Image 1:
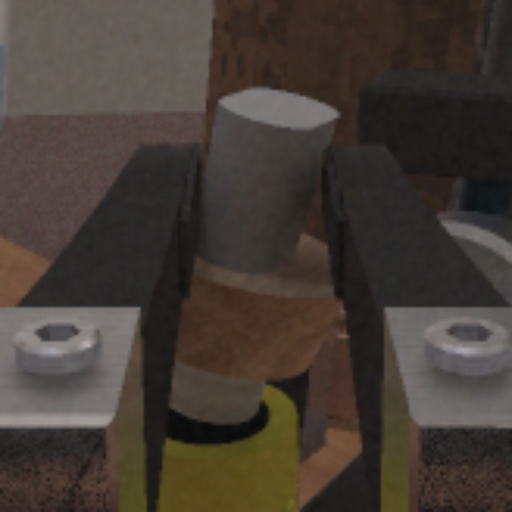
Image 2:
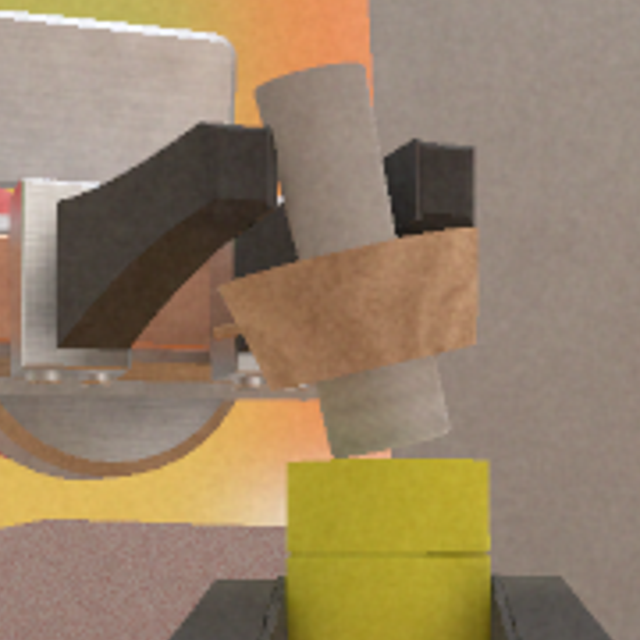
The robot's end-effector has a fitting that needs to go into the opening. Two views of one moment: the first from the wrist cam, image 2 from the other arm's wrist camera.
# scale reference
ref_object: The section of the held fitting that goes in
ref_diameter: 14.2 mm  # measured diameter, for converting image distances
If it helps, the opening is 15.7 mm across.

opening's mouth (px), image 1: [209, 414]
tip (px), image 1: [206, 398]
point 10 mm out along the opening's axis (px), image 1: [207, 346]
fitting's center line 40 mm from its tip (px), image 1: [277, 117]
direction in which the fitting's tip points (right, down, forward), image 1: [-0.23, 0.95, 0.23]
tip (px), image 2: [391, 445]
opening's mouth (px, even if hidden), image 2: [387, 463]
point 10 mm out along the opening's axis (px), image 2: [386, 377]
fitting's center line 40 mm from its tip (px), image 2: [313, 100]
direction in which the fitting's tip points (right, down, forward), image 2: [0.22, 0.97, 0.12]
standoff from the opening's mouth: 2 mm
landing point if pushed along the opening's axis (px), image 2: [391, 463]
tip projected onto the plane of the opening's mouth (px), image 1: [206, 412]

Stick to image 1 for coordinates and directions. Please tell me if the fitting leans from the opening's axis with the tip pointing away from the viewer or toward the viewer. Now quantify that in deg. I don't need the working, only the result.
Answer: toward, 1°

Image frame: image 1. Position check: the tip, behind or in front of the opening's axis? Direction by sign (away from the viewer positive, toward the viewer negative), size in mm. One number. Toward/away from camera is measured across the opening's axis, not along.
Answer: 1

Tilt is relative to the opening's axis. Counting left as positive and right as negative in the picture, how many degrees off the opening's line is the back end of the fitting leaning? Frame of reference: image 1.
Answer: -14°

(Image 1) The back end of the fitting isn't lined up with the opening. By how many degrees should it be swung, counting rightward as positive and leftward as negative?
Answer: -14°
